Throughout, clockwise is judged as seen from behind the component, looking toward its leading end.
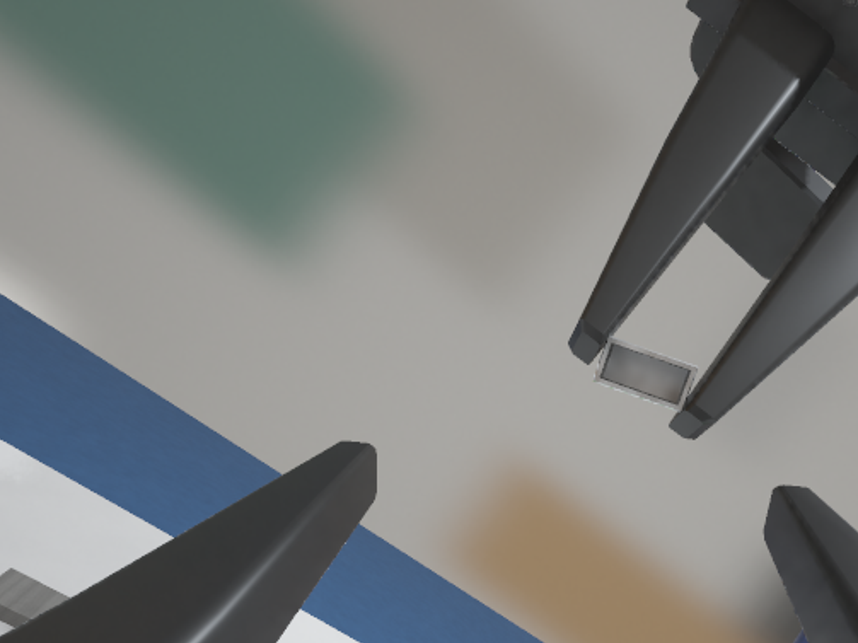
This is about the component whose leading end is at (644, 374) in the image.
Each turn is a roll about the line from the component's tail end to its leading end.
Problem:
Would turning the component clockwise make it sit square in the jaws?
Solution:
no
